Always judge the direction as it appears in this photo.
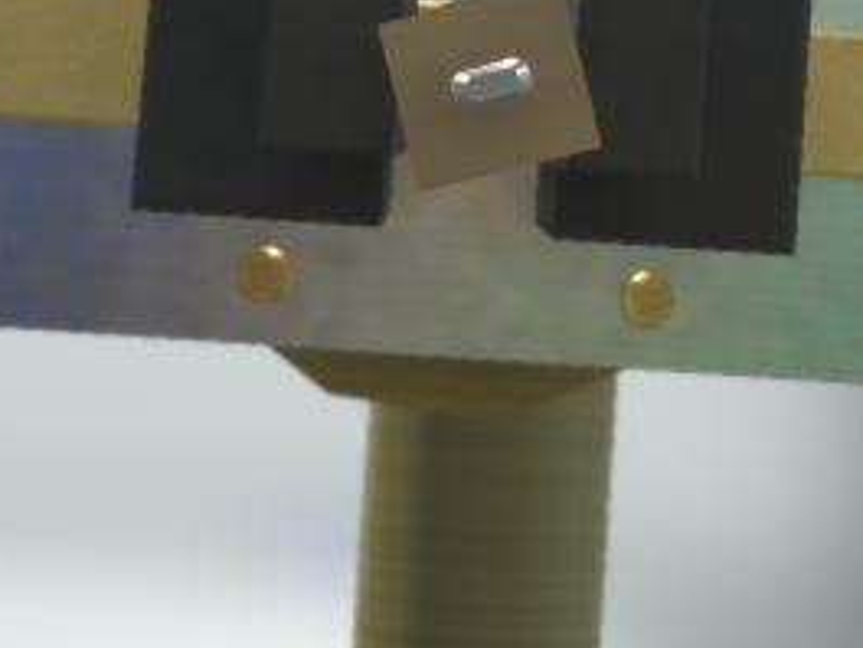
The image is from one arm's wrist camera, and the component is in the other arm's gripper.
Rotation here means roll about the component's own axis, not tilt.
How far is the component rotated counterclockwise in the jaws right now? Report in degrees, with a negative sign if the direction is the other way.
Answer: 18
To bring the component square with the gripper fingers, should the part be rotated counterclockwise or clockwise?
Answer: clockwise
